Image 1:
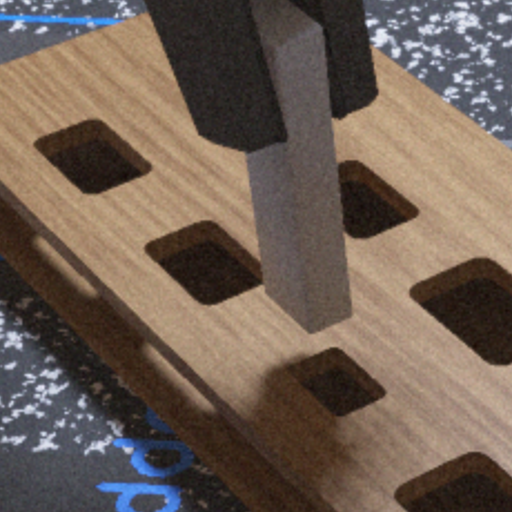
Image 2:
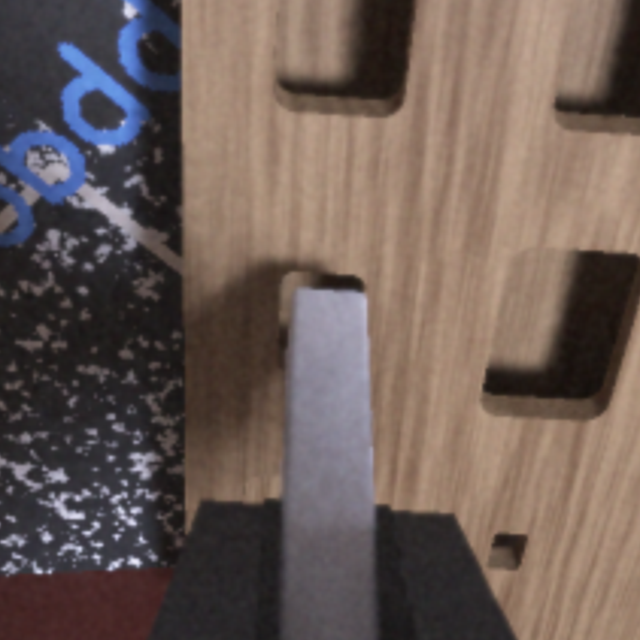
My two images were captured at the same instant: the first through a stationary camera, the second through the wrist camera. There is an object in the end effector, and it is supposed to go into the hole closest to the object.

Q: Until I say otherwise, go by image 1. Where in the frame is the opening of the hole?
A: [337, 381]
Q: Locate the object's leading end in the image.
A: [308, 303]
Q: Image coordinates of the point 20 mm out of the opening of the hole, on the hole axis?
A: [325, 279]
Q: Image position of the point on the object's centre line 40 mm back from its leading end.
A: [280, 77]
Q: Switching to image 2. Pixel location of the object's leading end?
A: [324, 340]
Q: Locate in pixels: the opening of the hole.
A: [319, 325]
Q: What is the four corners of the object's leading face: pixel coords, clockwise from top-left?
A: [291, 287], [367, 292], [355, 389], [284, 385]
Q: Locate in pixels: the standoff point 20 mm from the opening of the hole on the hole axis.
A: [318, 433]
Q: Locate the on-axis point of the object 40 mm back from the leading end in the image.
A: [322, 620]
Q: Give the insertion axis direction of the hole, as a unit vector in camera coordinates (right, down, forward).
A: [-0.01, -0.63, 0.78]
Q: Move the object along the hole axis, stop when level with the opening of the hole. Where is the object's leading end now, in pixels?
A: [324, 282]
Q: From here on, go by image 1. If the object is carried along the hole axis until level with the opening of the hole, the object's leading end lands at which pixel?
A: [315, 360]
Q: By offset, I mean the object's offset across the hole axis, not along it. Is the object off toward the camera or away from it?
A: away
